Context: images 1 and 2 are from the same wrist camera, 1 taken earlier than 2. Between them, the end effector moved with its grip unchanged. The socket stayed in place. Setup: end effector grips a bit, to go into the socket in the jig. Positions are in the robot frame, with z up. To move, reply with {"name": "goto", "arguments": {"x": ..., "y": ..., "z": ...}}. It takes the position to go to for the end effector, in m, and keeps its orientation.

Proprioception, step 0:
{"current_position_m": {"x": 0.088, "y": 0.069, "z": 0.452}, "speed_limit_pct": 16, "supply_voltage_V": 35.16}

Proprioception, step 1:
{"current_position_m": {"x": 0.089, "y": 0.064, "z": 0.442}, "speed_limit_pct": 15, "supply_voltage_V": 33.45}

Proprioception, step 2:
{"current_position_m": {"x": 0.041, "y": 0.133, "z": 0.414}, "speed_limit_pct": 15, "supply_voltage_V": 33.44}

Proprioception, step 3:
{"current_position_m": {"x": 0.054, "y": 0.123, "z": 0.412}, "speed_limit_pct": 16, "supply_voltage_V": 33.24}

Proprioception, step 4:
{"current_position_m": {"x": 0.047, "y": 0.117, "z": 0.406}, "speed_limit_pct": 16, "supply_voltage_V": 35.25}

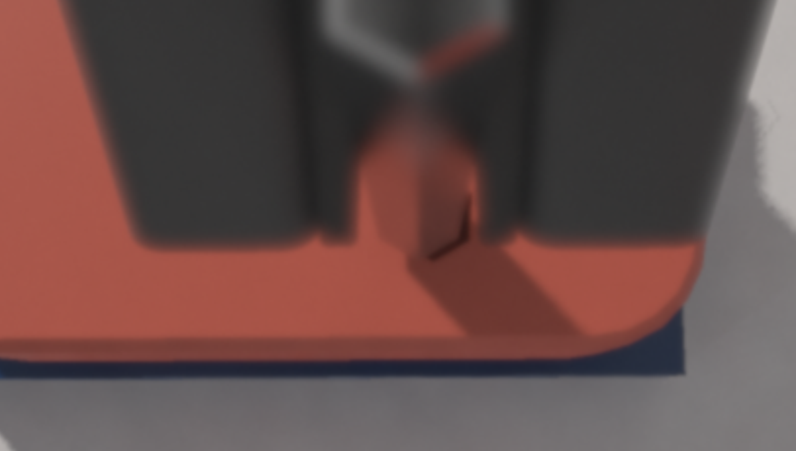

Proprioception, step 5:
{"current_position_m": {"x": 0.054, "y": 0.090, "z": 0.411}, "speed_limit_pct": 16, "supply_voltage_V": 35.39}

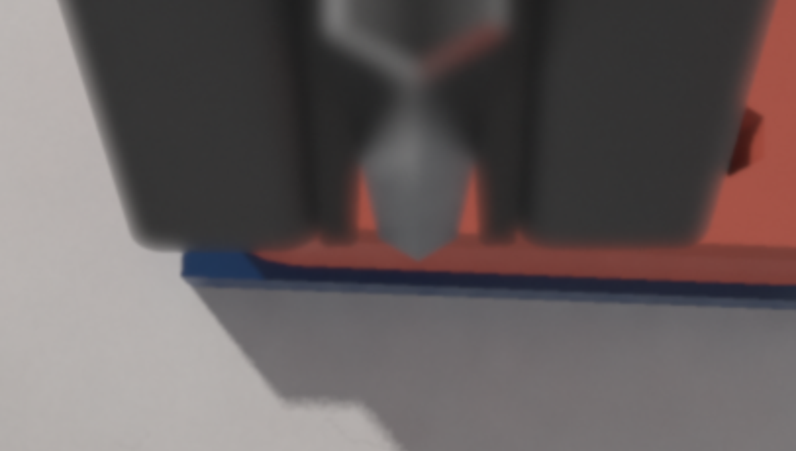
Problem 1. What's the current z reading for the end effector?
0.411 m

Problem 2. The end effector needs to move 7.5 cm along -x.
{"name": "goto", "arguments": {"x": -0.021, "y": 0.090, "z": 0.411}}
